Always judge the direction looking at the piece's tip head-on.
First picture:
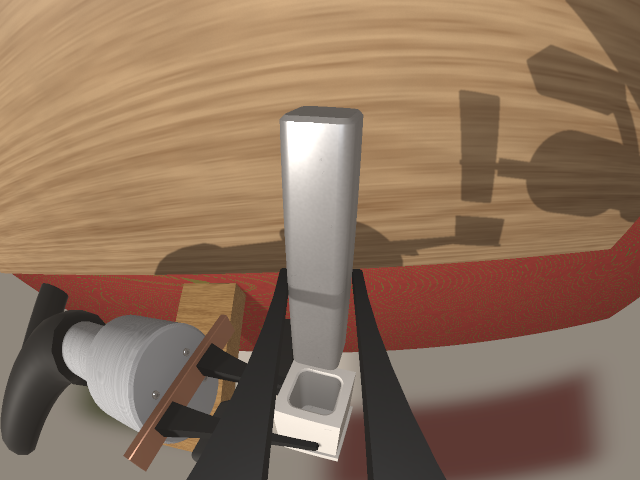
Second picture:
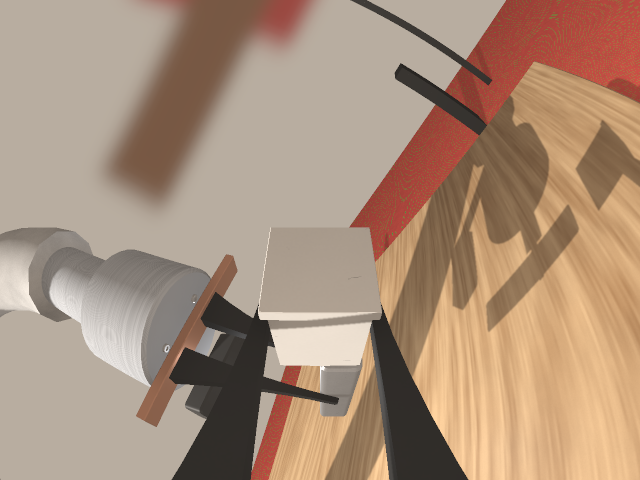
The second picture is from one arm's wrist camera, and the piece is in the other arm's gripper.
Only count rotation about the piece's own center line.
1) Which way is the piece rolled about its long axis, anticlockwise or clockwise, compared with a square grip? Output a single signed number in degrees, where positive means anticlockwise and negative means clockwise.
15
